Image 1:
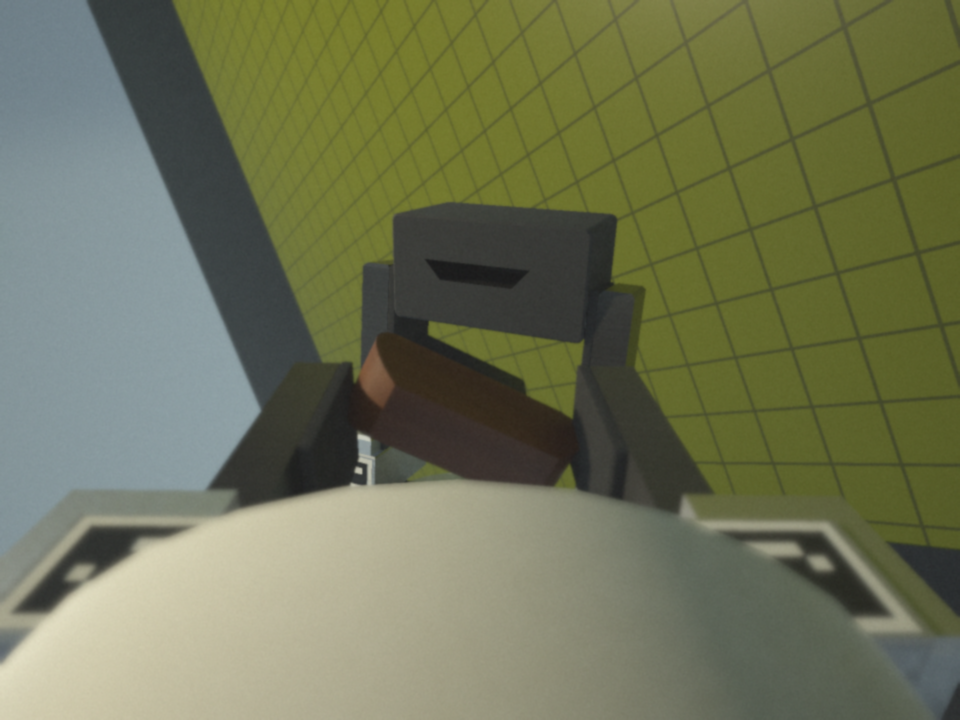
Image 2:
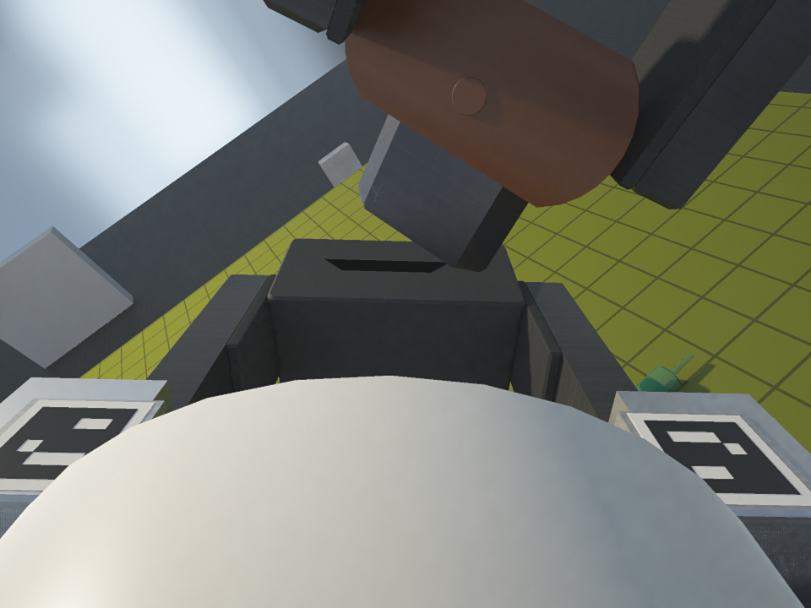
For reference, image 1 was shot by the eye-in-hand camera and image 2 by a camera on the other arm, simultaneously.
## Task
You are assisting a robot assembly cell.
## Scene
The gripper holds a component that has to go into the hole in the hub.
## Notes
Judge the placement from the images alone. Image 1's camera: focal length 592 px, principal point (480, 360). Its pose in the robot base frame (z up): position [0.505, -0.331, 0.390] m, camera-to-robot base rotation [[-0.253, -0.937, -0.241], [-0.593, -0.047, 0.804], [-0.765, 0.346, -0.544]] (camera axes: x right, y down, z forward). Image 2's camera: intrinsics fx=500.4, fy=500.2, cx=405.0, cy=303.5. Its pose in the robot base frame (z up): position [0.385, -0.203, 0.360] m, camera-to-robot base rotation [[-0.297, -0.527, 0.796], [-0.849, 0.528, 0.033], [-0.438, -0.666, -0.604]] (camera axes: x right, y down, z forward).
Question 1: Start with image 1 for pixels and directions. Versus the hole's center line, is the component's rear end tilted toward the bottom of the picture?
Yes

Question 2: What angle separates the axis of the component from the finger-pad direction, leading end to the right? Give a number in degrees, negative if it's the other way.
0

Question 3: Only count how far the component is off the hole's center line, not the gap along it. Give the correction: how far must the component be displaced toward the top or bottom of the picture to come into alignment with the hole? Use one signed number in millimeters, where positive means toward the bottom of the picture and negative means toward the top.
-18.9 mm

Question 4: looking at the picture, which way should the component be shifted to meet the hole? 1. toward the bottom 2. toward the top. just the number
2

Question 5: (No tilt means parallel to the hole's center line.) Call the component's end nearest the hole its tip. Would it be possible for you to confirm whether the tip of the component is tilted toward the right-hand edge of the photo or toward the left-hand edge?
It is tilted toward the left-hand edge.

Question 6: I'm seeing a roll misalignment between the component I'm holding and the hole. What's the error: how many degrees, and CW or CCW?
26° CW

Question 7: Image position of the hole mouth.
(475, 274)

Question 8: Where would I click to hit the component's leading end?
(466, 362)

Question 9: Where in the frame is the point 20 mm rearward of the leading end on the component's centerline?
(465, 397)

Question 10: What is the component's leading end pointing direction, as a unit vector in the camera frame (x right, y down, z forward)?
[-0.01, -0.39, 0.92]

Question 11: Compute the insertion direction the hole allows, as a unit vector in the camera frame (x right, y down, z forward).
[0.38, -0.33, 0.87]

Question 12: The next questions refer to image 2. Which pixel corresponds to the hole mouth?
(386, 265)

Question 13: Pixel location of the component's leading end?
(412, 234)

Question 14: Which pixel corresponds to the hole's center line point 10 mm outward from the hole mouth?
(387, 228)

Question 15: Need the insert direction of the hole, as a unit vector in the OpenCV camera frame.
[-0.03, 0.84, 0.54]

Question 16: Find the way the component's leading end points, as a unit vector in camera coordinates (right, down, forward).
[-0.42, 0.75, 0.52]

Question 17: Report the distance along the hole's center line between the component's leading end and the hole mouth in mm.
17.4 mm

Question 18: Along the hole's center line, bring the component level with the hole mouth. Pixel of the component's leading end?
(409, 309)

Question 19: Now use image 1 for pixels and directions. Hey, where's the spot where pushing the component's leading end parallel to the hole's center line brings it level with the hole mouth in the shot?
(491, 342)

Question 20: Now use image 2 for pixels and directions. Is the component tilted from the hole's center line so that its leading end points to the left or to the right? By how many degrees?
23° left

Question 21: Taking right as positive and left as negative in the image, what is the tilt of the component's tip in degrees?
-23°
